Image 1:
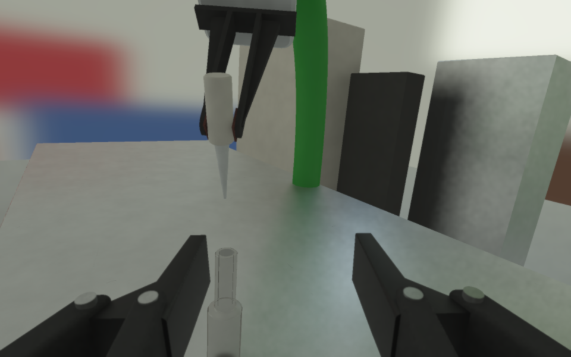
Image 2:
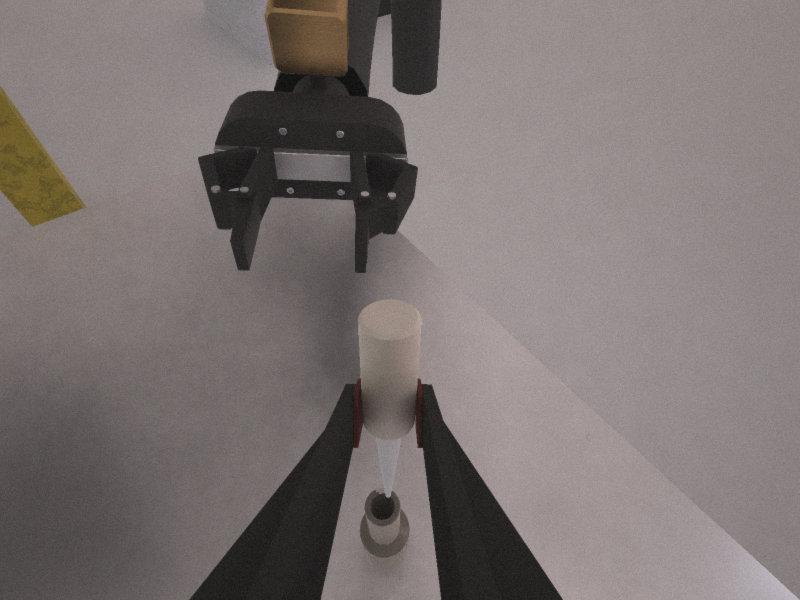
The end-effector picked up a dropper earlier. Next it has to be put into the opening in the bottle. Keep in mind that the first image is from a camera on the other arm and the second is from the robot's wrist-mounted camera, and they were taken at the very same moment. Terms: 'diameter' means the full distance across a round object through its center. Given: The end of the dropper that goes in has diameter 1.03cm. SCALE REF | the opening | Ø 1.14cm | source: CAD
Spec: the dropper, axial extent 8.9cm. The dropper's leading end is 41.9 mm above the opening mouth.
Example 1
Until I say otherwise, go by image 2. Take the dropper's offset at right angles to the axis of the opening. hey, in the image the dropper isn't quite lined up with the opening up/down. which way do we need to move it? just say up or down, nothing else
up
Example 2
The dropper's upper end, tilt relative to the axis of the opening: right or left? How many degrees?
right, 1°
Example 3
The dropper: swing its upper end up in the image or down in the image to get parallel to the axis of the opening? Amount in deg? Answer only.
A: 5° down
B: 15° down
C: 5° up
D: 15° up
B
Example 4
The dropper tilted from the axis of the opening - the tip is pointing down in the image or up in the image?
down
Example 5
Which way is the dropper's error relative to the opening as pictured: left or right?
Right
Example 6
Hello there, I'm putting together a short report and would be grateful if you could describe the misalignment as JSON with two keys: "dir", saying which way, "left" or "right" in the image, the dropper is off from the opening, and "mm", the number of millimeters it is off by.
{"dir": "right", "mm": 3.2}
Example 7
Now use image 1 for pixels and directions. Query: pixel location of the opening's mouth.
[226, 252]
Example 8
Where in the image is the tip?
[225, 198]
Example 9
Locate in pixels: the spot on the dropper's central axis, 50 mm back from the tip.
[221, 135]
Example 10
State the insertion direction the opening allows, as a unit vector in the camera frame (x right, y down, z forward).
[-0.07, 0.96, 0.26]
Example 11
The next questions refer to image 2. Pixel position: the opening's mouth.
[382, 506]
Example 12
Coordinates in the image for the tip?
[388, 495]
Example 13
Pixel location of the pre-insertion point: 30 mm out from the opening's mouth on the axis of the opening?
[380, 488]
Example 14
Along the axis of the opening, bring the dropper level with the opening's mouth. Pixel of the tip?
[389, 519]
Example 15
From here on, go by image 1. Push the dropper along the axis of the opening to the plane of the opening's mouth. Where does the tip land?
[223, 248]
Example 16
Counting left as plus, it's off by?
2.0 mm
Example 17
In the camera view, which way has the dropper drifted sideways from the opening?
To the left
